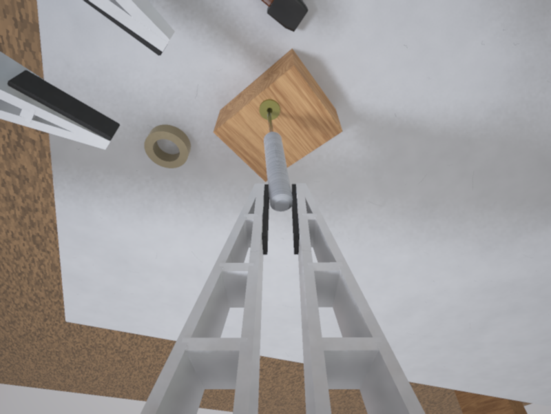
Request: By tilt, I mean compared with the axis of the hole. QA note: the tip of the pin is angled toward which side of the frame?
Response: Left
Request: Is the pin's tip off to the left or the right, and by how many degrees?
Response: The left, 5°
